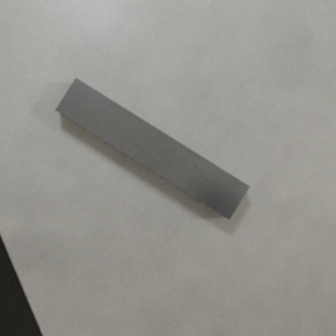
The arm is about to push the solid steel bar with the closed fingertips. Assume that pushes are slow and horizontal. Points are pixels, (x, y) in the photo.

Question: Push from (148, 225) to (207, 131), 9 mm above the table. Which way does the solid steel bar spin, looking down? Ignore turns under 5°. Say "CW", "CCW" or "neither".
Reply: CCW

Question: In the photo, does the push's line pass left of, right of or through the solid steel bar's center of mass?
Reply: Right of it

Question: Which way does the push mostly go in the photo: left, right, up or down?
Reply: up
